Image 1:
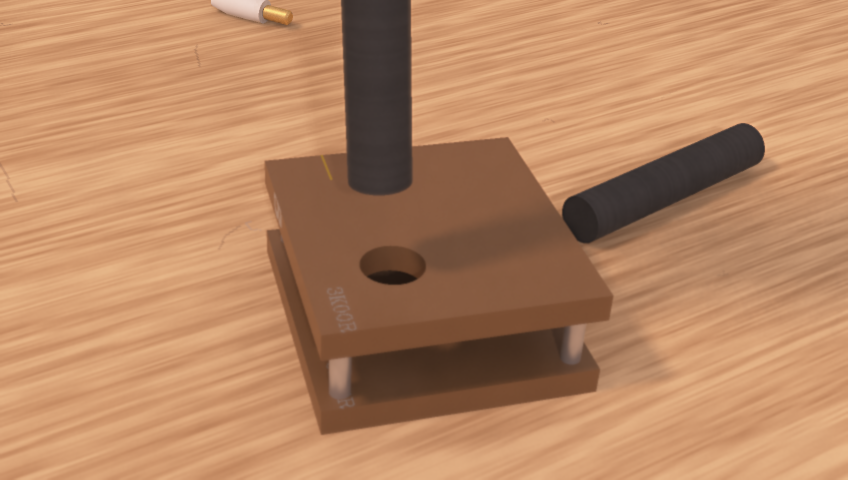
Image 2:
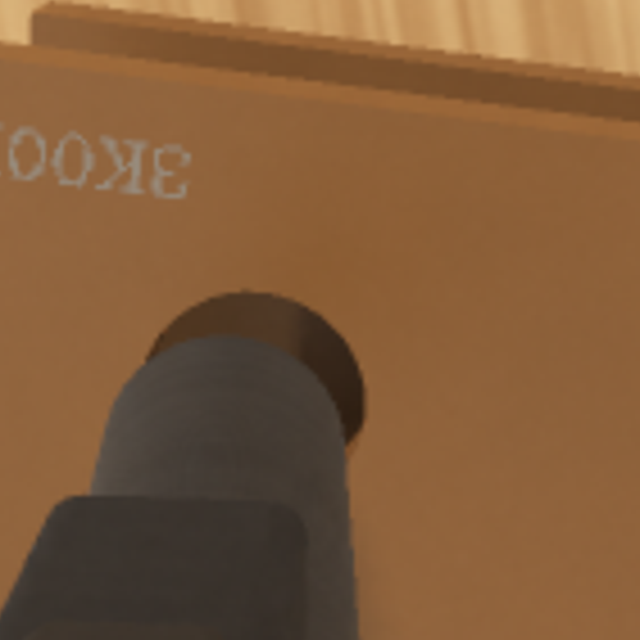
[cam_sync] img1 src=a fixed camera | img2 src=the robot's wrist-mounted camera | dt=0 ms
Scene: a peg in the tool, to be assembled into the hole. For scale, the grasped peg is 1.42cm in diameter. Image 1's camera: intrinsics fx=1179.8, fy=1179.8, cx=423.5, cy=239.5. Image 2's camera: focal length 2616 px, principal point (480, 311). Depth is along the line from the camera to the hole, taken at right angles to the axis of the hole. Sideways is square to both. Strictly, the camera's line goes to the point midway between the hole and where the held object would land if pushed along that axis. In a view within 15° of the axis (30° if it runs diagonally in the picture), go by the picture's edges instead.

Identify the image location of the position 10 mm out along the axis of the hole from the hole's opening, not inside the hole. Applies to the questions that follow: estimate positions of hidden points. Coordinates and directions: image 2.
(232, 444)
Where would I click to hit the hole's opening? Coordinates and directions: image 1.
(392, 264)
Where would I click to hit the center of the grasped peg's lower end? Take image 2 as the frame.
(224, 451)
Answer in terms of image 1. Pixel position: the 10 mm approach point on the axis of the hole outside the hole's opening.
(394, 229)
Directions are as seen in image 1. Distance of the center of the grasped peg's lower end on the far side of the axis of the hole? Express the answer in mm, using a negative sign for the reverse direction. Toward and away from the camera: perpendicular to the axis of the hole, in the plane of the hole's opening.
0.0
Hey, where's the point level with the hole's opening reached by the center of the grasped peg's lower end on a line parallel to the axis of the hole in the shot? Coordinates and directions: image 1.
(377, 264)
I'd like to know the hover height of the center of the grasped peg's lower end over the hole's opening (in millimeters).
22.7
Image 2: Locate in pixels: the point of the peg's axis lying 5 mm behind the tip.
(222, 476)
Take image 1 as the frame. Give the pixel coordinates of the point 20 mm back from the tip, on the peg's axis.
(378, 96)
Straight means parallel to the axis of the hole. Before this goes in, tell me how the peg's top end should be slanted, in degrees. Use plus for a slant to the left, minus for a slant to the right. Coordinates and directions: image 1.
-3°
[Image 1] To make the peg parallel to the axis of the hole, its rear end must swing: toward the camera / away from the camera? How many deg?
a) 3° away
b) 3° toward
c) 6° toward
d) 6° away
c
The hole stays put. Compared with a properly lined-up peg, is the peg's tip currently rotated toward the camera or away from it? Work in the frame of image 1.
The tip is rotated 6° toward the camera.
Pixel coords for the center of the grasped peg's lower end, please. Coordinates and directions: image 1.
(380, 180)
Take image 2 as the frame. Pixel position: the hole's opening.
(252, 401)
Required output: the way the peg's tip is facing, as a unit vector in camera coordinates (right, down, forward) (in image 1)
[0.00, 0.88, 0.48]
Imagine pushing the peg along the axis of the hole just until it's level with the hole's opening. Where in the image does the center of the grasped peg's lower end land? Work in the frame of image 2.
(271, 354)
